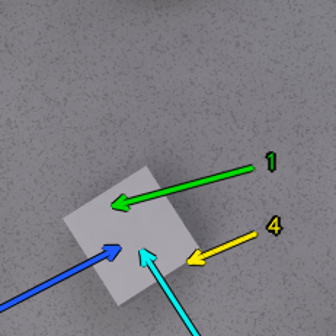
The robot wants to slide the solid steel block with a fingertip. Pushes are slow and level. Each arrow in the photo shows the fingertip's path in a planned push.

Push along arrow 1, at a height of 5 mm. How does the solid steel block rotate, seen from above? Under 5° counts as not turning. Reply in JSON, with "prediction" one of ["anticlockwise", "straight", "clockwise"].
{"prediction": "anticlockwise"}
